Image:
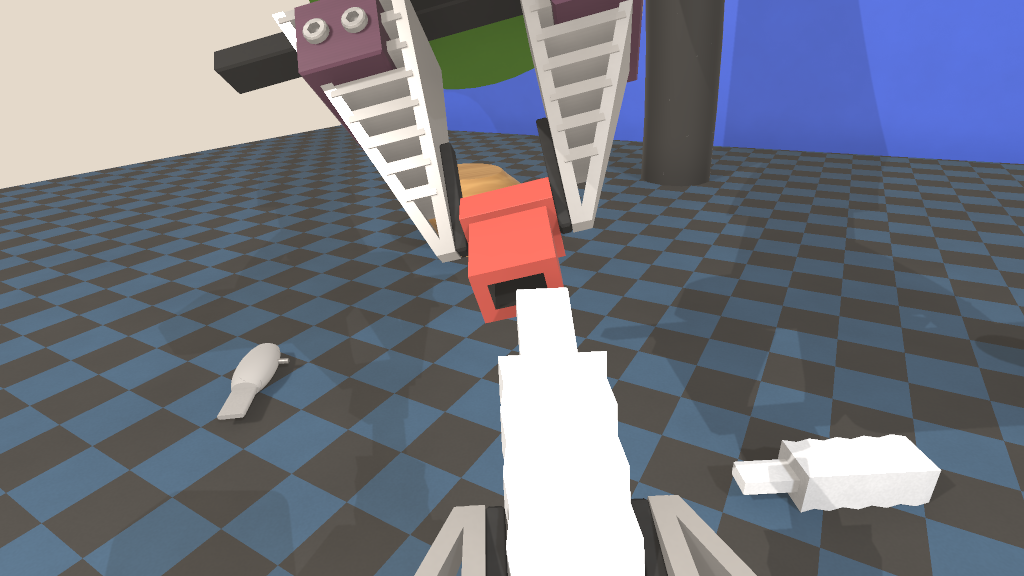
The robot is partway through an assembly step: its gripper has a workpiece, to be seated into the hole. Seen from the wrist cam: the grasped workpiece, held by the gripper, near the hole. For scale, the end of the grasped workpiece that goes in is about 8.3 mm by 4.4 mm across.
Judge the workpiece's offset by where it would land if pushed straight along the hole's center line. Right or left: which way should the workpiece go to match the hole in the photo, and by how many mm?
Left, 3.6 mm
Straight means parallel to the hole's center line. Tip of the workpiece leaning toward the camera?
Yes
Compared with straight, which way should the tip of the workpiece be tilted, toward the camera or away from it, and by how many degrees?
Away from the camera, 12°
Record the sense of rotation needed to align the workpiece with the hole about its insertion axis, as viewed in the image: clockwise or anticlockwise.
anticlockwise
